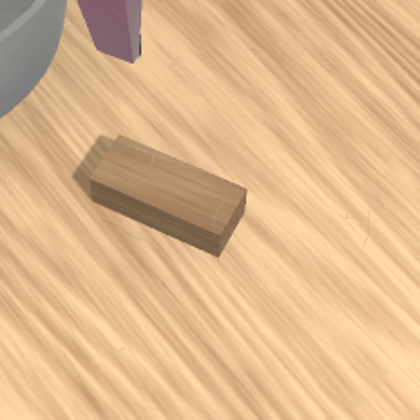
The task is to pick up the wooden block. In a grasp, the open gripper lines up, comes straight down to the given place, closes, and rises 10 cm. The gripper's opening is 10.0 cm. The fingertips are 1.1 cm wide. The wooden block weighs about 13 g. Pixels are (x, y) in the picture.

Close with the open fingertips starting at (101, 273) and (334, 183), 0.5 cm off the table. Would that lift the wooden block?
No
